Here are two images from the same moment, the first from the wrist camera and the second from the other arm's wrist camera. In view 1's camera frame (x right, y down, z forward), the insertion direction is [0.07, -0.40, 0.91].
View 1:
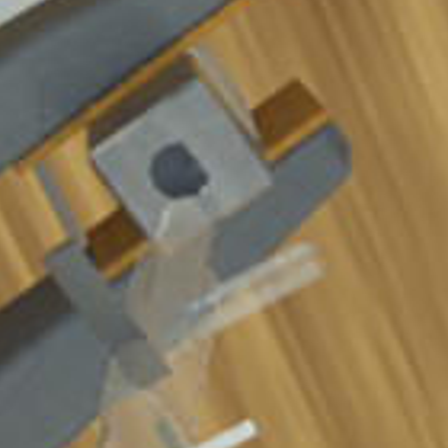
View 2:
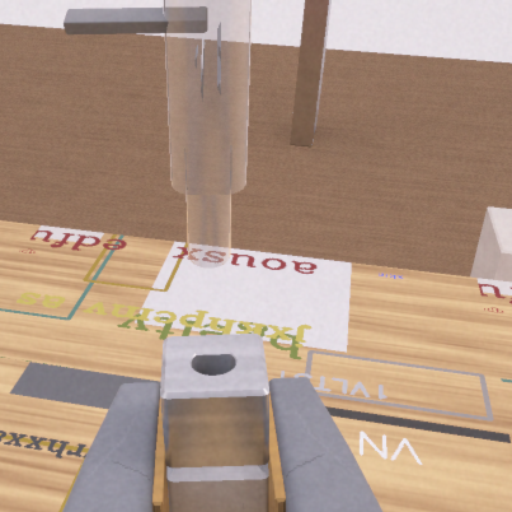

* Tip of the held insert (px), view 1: (190,219)
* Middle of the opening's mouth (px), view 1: (180,171)
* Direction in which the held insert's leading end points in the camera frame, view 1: [0.21, -0.52, 0.83]
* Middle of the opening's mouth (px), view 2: (213,361)
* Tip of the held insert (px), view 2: (209,255)
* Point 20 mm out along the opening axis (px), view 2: (205,153)
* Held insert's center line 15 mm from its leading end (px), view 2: (208,93)
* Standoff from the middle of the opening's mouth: 11.0 mm
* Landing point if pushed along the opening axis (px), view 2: (213,361)
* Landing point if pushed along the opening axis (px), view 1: (181,171)
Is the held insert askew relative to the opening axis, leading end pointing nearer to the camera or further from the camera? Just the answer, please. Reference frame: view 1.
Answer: Nearer
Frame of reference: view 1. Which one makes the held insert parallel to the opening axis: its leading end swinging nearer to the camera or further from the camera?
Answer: Further
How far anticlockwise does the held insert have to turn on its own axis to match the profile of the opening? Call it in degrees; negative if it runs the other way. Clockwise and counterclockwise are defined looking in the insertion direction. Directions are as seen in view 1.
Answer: 2
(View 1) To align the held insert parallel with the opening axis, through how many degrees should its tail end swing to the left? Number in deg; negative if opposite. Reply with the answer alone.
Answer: -10
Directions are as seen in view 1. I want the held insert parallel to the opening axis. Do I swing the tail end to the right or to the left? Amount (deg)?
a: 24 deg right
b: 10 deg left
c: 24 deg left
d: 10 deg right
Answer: d
